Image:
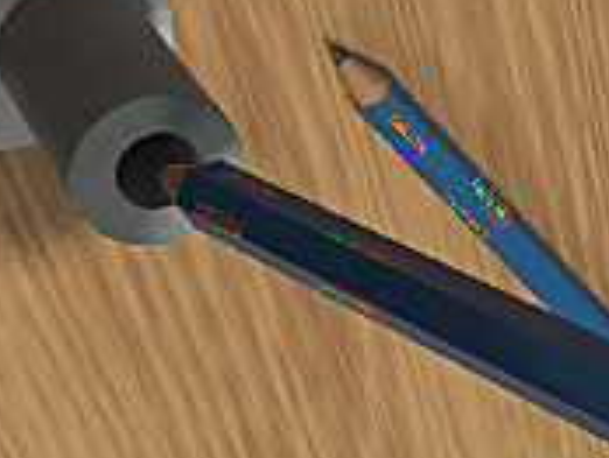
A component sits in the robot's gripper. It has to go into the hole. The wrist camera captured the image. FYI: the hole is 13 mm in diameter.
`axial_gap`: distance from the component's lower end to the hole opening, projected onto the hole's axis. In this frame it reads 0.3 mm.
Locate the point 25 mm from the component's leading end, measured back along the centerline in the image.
[248, 214]
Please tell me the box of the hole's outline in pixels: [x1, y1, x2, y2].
[114, 132, 200, 209]
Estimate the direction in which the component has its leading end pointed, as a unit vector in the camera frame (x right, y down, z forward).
[-0.74, -0.28, 0.61]
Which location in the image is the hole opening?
[158, 171]
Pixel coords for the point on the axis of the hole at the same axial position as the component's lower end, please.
[159, 172]
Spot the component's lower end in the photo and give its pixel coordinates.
[157, 168]
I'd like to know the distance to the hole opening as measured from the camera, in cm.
26.4 cm
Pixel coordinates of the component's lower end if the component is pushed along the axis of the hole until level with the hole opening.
[156, 168]
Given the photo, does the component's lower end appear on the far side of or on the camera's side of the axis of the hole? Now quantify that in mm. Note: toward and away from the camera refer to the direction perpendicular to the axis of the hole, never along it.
0.7 mm to the camera's side
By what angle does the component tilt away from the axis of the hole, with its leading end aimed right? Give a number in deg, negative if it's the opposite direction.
-16.0
